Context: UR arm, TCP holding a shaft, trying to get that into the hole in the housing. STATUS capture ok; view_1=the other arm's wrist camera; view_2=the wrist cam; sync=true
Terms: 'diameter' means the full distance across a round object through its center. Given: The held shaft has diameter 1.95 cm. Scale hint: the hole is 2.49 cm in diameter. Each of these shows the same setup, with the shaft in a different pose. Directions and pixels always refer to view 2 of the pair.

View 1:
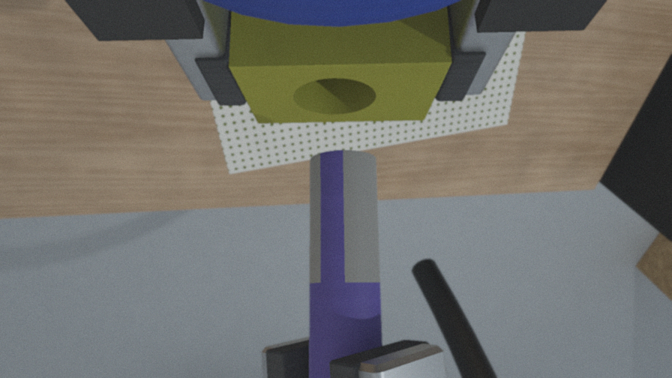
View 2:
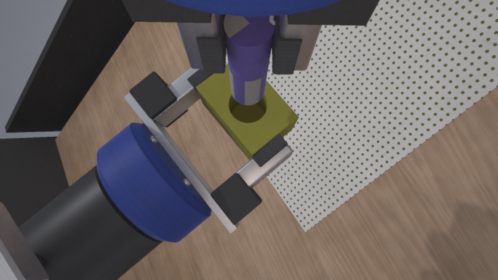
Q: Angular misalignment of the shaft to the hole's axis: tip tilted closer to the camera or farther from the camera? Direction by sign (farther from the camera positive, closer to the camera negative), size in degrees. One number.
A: 0.0
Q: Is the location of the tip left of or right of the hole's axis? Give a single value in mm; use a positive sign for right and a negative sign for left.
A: 0
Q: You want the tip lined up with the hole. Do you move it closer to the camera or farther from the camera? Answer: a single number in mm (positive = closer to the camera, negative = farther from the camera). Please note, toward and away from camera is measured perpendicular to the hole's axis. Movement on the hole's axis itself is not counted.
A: 3
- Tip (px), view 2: (247,89)
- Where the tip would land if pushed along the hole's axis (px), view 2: (247,100)
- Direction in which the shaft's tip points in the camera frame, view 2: [-0.01, 0.22, 0.98]

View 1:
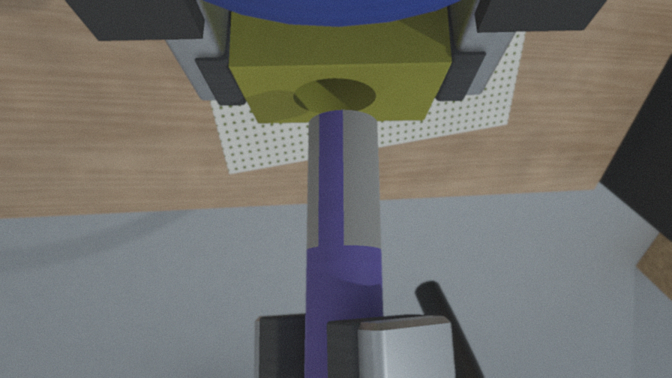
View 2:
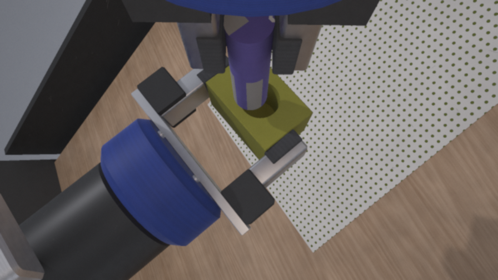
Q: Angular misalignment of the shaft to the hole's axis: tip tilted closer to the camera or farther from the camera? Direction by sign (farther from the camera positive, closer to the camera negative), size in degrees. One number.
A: 1.8
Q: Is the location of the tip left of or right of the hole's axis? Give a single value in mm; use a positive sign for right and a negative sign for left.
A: -6
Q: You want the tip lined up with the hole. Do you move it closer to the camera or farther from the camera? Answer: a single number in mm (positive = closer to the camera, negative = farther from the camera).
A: -2
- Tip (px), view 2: (250,94)
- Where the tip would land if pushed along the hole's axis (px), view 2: (250,102)
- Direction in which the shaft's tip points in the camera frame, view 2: [0.01, 0.28, 0.96]
